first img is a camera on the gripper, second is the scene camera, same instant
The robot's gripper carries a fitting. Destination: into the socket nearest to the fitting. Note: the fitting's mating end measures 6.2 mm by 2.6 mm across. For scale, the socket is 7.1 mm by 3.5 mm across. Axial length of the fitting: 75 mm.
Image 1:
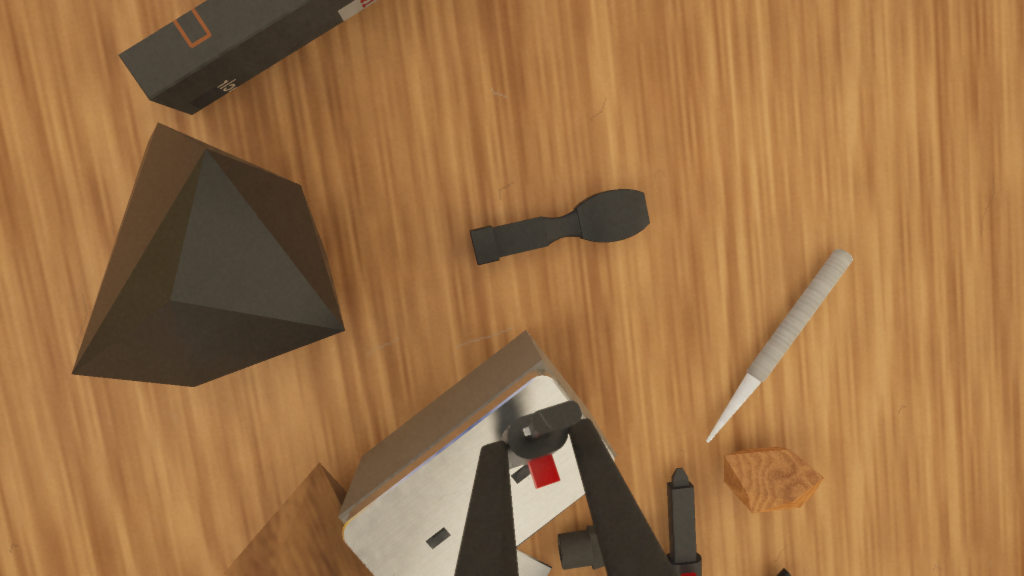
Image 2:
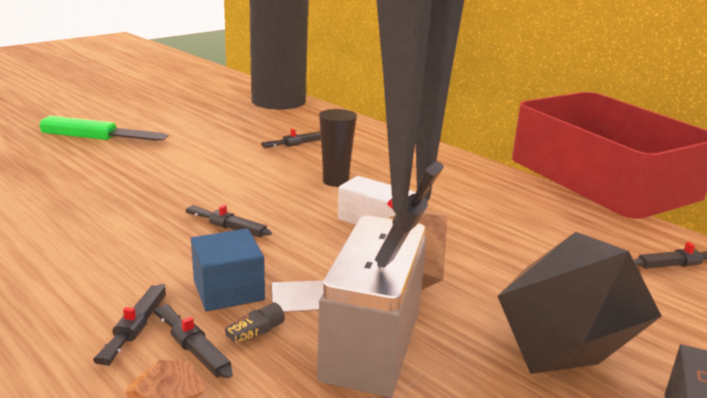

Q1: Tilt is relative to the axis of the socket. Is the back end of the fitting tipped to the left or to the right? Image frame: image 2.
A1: right

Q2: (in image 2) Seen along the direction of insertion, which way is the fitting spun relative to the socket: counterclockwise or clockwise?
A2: It's spun clockwise.

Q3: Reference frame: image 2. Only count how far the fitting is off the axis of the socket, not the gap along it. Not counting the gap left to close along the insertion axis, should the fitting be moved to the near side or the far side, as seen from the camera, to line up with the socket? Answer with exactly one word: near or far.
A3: far

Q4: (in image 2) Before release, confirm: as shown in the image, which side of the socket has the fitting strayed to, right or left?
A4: Right

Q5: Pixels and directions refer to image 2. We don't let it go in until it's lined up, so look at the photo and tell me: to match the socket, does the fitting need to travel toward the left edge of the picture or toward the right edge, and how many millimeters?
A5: Toward the left edge, 5.9 mm

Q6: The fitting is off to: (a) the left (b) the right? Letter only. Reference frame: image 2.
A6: b

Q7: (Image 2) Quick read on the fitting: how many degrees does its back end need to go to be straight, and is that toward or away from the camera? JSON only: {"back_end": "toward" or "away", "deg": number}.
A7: {"back_end": "away", "deg": 23}

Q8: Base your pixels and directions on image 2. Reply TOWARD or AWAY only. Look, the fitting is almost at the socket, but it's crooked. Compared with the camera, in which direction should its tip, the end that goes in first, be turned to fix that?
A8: TOWARD

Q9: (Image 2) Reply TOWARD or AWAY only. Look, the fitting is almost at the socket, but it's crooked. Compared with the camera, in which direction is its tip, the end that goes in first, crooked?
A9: AWAY
